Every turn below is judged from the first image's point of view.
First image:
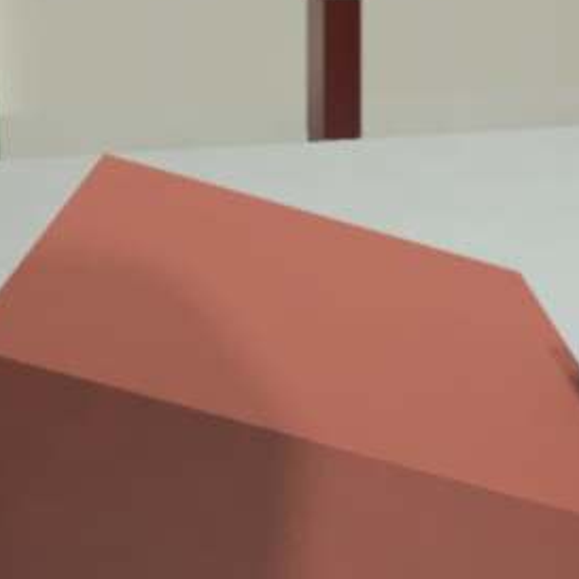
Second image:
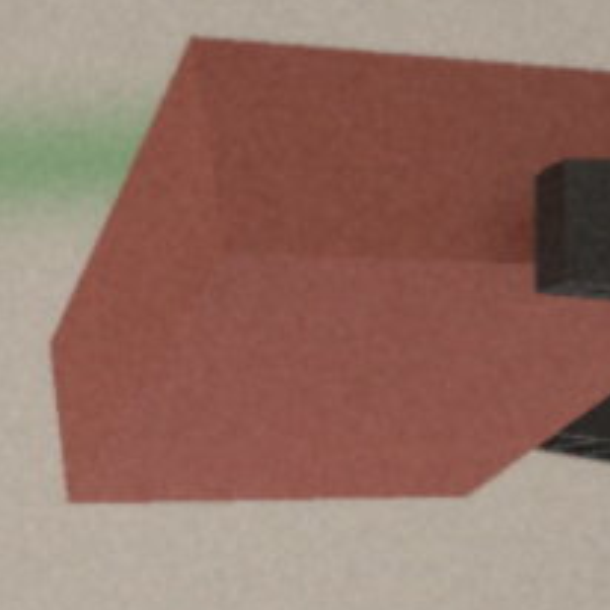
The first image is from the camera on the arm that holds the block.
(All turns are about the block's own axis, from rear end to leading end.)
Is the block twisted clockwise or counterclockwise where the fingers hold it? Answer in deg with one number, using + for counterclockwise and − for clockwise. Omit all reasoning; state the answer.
-17

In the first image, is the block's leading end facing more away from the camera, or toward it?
away
